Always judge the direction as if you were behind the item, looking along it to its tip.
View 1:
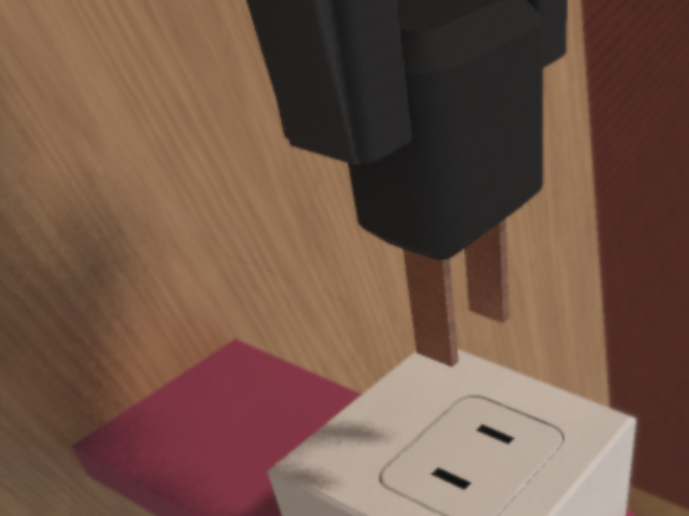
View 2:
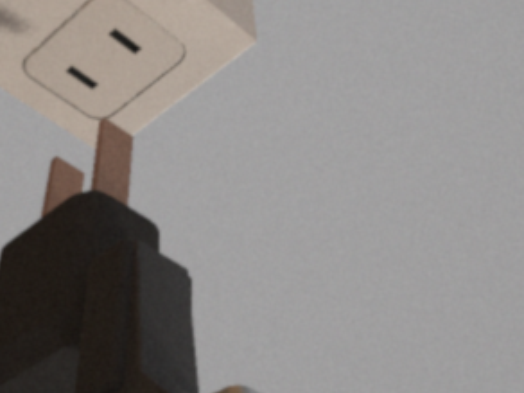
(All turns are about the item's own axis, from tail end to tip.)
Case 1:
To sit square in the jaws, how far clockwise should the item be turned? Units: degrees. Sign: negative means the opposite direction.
0
